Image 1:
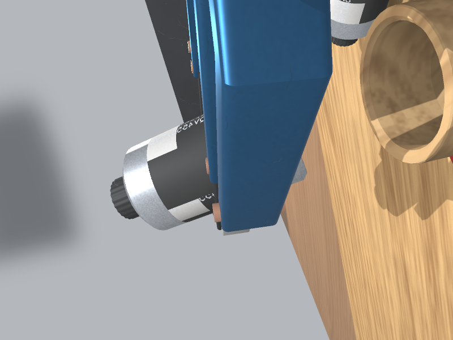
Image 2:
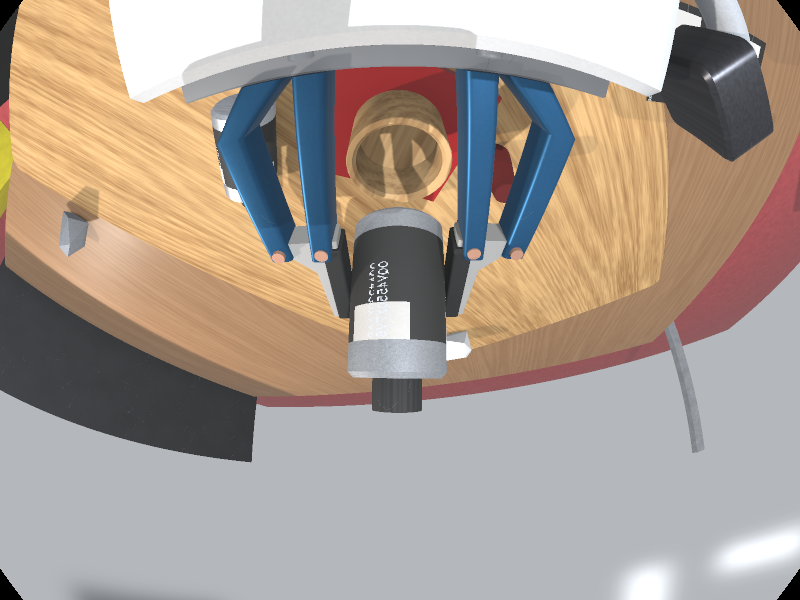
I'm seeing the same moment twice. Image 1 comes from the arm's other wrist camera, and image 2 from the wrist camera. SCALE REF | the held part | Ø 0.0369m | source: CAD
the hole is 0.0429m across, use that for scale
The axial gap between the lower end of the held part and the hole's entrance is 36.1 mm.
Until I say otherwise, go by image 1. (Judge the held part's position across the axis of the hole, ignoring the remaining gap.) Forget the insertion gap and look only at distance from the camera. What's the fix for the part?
Move it toward the camera.
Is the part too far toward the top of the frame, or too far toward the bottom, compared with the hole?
Too far toward the bottom
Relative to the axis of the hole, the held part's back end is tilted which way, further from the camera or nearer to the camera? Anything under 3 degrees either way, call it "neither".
Further
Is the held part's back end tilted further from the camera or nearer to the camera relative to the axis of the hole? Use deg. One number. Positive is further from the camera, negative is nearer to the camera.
12
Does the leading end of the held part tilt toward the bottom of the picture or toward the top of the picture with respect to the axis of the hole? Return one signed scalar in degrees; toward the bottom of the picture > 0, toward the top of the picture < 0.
-9
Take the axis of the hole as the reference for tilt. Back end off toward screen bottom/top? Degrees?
Toward screen bottom, 9°
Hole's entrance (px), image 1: (395, 89)
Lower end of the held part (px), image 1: (290, 130)
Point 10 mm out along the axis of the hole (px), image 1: (366, 97)
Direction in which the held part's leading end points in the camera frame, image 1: [0.90, -0.36, -0.25]
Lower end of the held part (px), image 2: (398, 227)
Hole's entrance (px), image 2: (399, 164)
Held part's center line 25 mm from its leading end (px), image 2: (398, 283)
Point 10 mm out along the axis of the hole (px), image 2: (399, 176)
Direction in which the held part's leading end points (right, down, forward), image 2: [0.01, -0.97, 0.26]
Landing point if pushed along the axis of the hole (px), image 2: (397, 177)
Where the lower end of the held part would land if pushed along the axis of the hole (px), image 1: (387, 106)
